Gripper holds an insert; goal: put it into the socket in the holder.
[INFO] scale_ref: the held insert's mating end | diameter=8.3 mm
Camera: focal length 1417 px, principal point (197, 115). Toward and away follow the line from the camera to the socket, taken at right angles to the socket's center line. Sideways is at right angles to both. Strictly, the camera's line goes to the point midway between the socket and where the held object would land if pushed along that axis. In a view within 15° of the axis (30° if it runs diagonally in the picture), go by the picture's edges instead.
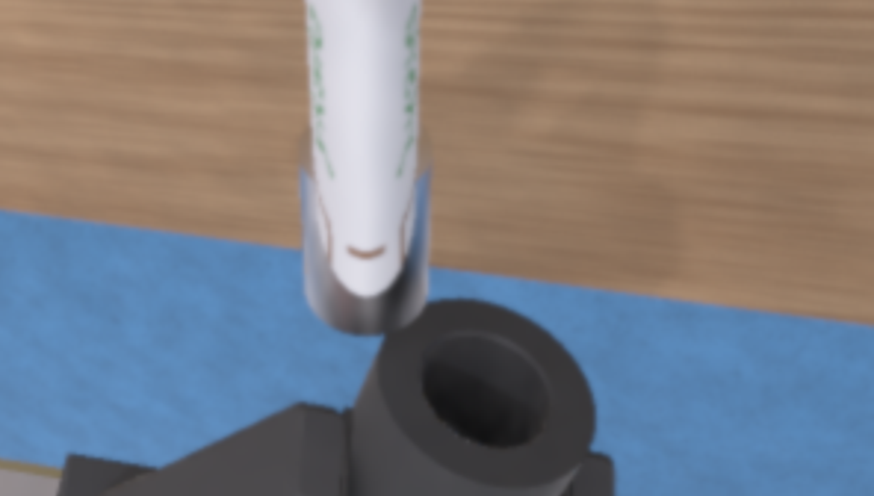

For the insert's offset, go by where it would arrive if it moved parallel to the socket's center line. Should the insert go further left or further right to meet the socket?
right
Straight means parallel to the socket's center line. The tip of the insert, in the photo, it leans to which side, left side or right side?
right
